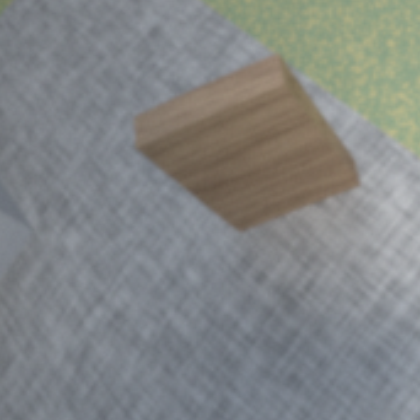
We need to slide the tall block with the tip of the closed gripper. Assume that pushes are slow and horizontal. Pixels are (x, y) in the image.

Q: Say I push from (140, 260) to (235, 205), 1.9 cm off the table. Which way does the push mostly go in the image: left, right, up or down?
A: right

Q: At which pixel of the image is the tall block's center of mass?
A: (255, 153)

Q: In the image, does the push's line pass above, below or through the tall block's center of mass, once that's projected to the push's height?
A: Through it

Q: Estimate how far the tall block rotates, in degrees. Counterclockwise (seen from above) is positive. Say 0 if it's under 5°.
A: 0
